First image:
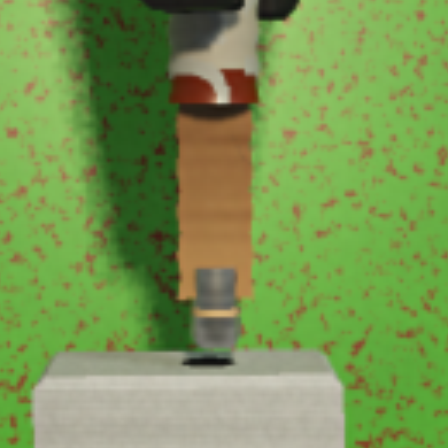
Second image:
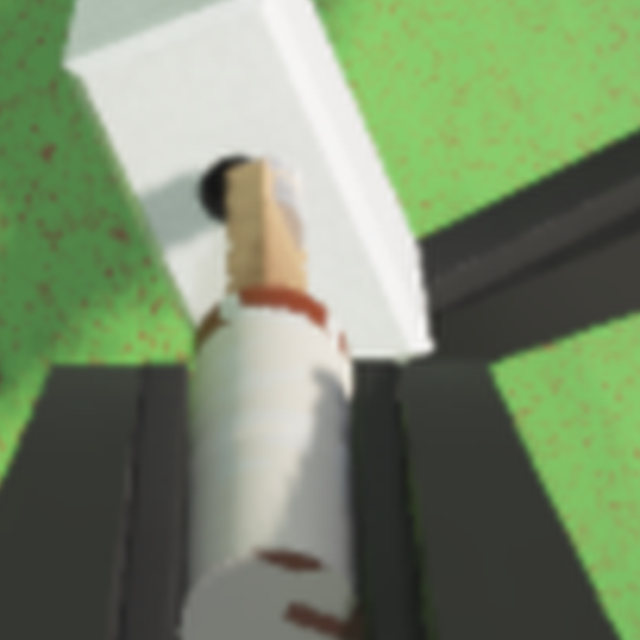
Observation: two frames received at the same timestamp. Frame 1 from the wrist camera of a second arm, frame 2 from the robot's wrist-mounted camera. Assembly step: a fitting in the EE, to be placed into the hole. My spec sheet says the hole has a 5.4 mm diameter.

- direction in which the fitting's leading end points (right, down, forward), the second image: [0.00, -0.24, 0.97]
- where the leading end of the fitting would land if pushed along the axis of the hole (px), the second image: [267, 168]
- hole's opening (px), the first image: [208, 362]
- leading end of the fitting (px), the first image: [216, 345]
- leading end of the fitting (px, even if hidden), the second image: [267, 181]
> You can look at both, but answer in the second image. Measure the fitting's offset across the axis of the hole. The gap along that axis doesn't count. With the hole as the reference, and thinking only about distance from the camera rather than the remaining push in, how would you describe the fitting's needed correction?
Further from the camera
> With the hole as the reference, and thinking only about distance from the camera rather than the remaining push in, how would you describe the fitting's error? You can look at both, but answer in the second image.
Closer to the camera than the target
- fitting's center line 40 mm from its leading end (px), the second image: [270, 514]
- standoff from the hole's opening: 2.1 mm
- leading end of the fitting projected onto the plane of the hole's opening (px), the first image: [216, 367]
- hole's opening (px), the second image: [237, 190]
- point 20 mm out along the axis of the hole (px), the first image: [206, 162]
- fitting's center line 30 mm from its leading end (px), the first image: [213, 39]
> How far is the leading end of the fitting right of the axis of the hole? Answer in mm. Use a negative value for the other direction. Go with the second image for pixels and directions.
2.0
